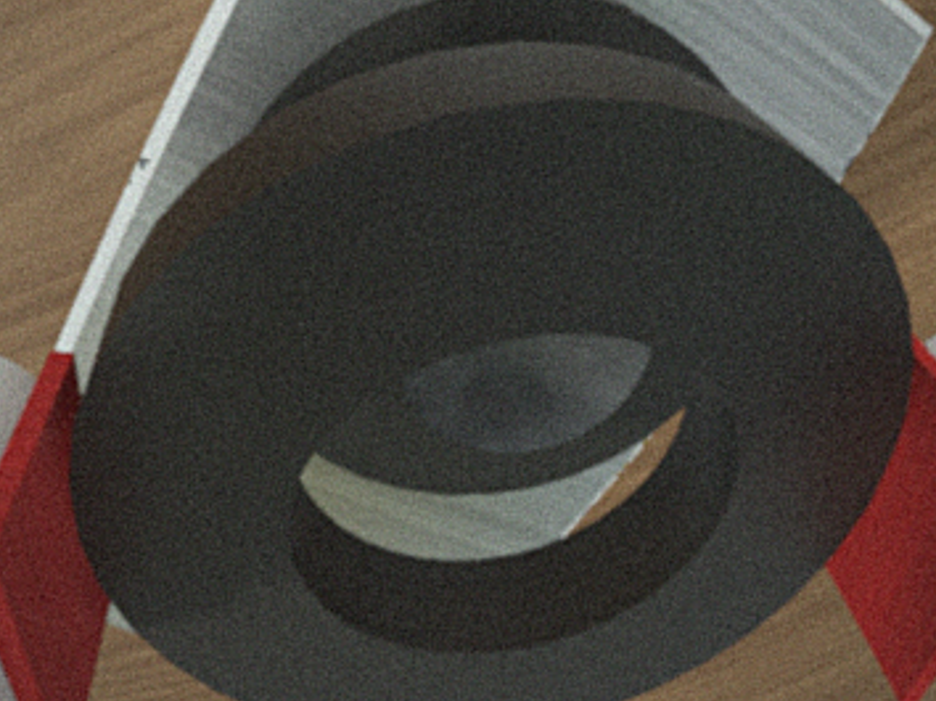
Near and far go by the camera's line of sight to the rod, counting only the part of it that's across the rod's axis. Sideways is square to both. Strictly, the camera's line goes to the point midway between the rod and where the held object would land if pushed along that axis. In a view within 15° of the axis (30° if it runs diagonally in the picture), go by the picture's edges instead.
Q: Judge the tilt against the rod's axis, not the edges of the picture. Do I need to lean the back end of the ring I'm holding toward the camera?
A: Yes.
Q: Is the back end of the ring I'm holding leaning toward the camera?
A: No.
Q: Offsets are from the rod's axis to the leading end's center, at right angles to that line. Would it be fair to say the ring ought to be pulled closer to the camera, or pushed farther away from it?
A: pushed
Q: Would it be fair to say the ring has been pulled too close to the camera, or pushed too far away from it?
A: pulled
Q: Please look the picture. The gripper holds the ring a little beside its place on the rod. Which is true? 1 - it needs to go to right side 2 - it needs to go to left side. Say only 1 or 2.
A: 1
